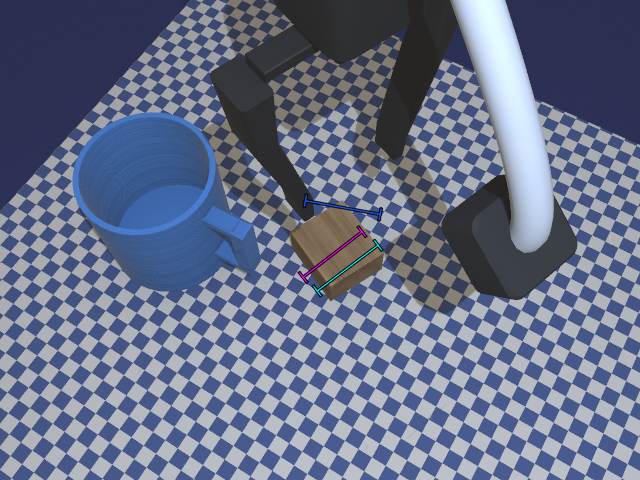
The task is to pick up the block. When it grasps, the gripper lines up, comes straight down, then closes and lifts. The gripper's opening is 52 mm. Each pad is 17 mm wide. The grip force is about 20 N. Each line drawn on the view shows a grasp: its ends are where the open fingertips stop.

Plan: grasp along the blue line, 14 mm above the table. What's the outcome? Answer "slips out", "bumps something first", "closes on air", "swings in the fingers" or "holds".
slips out
